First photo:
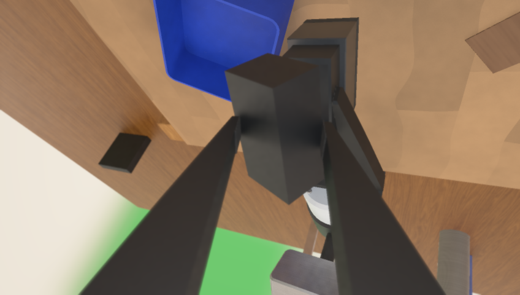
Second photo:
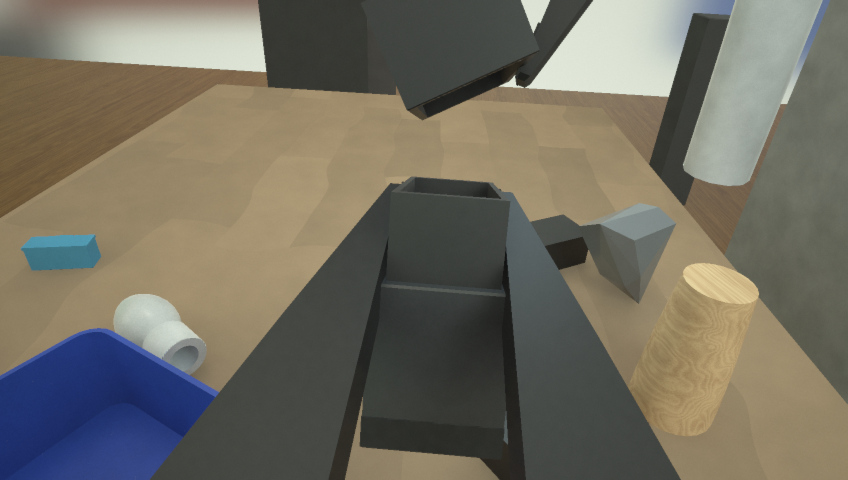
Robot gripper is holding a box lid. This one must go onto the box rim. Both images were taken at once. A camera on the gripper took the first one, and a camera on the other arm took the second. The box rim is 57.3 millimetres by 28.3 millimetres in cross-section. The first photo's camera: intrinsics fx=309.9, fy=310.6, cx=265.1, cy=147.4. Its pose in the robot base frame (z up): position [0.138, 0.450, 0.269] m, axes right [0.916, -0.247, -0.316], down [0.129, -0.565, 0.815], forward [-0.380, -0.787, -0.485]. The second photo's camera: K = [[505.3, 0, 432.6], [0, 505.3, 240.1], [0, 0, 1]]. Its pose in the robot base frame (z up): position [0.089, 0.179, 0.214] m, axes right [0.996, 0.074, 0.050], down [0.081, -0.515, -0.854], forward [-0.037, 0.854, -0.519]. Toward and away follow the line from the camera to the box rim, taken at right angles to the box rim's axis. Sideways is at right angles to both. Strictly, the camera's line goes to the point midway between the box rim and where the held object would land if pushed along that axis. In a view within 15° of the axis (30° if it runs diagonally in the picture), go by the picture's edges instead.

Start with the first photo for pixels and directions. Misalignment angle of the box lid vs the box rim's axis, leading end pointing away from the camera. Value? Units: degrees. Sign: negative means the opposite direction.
-15
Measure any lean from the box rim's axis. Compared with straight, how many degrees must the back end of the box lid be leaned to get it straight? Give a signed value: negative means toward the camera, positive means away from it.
-15°
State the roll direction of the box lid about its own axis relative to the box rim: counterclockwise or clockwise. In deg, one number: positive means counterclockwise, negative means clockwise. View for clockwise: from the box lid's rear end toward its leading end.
0
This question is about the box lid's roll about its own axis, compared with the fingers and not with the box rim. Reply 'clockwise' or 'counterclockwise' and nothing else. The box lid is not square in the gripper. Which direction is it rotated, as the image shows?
counterclockwise
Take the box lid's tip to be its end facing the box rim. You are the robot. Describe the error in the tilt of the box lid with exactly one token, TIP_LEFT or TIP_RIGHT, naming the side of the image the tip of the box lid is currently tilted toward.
TIP_RIGHT
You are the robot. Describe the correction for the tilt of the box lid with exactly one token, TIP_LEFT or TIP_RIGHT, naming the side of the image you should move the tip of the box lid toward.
TIP_LEFT
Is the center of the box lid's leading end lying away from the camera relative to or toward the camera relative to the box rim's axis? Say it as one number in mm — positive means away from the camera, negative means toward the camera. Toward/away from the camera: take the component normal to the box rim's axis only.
-7.5
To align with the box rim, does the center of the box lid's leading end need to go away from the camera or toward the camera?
Away
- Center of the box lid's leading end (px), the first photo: [297, 118]
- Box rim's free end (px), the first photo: [307, 105]
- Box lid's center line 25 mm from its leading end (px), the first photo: [259, 139]
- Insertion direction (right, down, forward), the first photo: [0.38, -0.57, 0.73]
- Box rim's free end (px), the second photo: [451, 186]
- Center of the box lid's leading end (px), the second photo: [468, 93]
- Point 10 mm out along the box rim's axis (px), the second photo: [454, 151]
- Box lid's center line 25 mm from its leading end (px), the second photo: [434, 10]
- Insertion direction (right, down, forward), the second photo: [-0.07, 0.98, 0.19]
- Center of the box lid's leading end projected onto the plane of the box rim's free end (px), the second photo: [460, 185]
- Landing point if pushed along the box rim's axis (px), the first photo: [311, 94]
